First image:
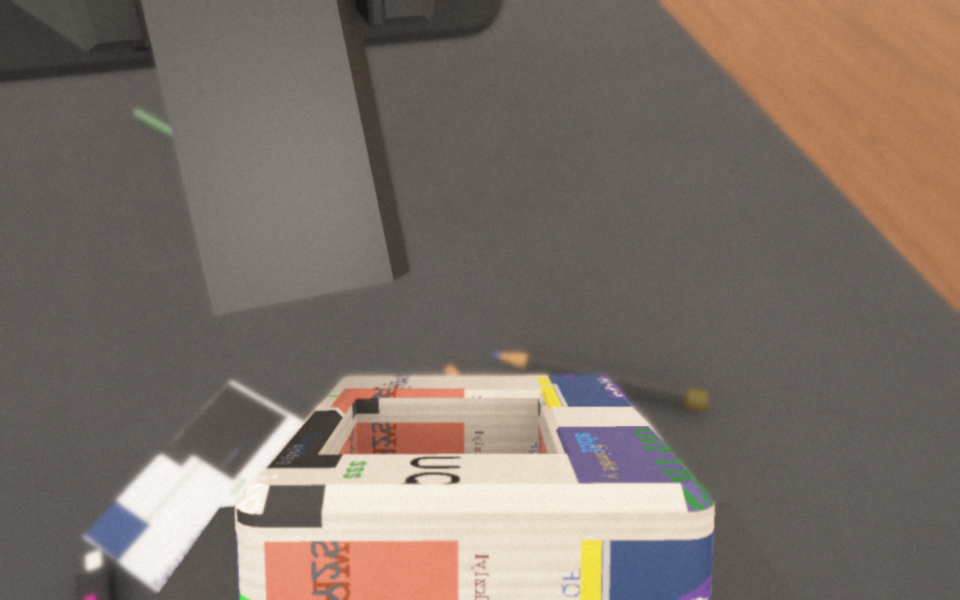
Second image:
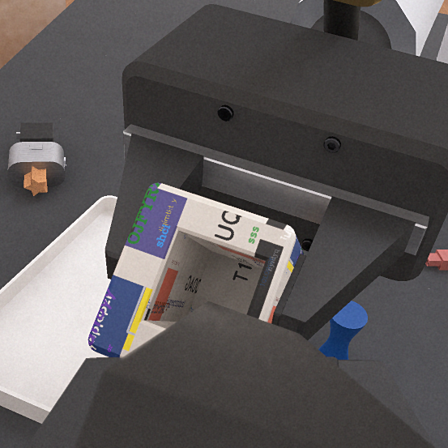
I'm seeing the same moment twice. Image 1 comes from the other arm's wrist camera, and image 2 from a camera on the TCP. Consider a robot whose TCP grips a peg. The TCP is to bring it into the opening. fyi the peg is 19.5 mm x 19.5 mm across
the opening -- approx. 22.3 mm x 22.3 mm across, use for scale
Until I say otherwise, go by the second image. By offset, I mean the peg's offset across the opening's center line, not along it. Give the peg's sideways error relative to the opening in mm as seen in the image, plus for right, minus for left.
+10 mm
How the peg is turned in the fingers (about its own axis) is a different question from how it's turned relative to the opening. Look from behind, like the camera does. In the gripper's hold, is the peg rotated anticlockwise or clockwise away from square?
It's rotated clockwise by 19 degrees.
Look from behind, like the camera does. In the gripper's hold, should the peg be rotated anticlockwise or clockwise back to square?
It should be rotated anticlockwise by 19 degrees.
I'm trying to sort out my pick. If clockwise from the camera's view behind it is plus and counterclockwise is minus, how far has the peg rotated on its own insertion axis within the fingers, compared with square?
19°
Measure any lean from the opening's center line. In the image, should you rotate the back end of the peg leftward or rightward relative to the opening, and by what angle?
Leftward, 10°
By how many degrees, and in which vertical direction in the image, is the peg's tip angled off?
5° up
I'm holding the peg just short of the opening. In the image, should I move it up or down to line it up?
up
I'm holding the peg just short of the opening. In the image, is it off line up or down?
down
